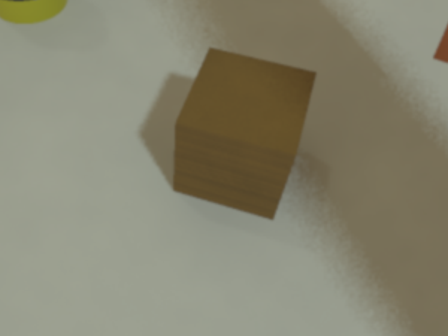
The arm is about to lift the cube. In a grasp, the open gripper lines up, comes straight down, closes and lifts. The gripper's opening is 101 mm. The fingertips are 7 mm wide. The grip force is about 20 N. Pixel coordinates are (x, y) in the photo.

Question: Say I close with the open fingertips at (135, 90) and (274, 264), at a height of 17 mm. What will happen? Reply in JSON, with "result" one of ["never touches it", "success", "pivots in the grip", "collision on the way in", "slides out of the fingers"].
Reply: {"result": "slides out of the fingers"}
